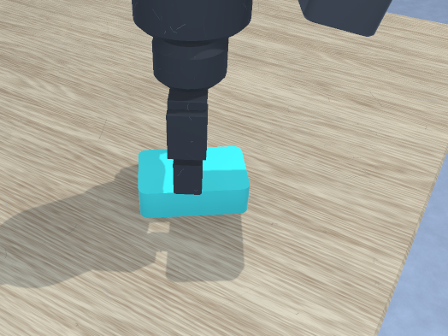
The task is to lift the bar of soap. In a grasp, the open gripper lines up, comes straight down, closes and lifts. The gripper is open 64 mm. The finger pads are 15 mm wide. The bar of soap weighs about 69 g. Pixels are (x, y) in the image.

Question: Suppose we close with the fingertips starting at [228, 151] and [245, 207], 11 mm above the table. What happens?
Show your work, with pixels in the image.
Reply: Way in: clear.
The fingers overlap it by 11 mm from their tips.
Width at the pads: 49 mm
Once gripped, the pads press on it head-on.
Weight: about 69 g
Center of mass: [192, 180], 34 mm horizontally from the middle of where it's gripped
The pads can hold that.
Answer: It's held firmly, and lifts cleanly.
